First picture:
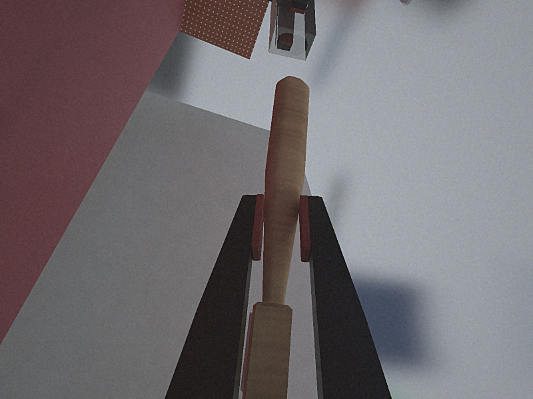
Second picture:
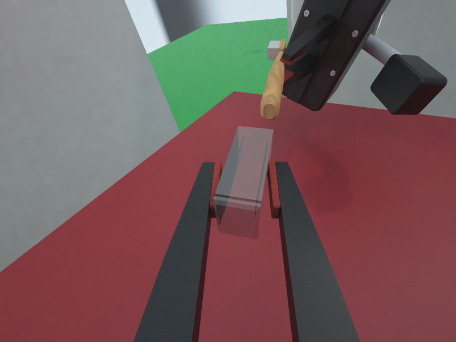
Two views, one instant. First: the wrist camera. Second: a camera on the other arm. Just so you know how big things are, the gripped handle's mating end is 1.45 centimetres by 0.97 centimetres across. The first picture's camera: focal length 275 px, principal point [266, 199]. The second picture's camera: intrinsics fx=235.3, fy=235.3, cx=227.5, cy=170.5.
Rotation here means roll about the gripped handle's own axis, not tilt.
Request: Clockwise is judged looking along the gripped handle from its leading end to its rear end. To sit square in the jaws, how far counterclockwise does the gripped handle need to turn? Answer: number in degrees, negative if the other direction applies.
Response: -17
